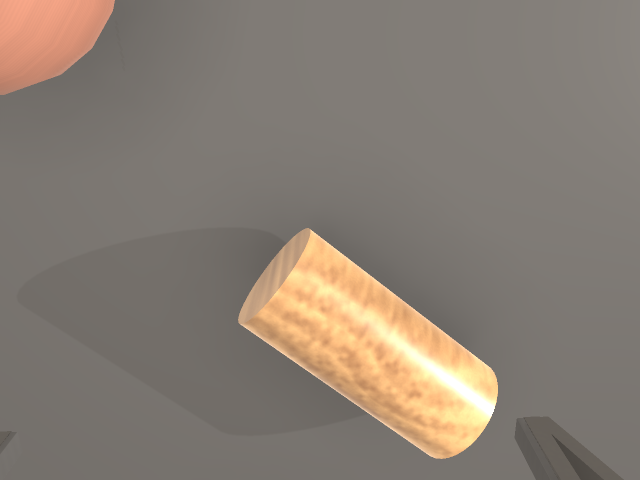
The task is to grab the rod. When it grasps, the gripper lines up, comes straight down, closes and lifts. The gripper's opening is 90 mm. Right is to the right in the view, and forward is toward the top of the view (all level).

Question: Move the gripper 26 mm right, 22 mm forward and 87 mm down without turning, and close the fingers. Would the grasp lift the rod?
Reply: No
